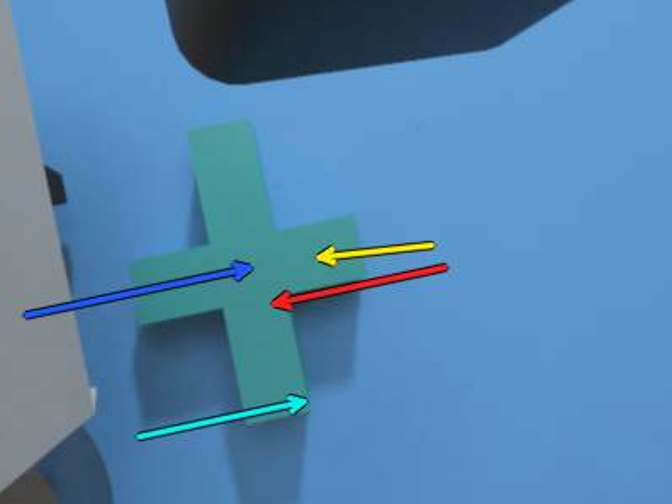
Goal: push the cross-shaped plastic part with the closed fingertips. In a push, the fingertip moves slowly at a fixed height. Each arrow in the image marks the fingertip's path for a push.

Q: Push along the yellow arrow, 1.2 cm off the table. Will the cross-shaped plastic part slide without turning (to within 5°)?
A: Yes.

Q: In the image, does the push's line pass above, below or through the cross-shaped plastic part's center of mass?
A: Through it

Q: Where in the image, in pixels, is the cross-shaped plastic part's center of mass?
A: (251, 267)

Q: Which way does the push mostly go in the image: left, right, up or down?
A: left

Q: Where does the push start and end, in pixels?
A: From (431, 245) to (319, 257)
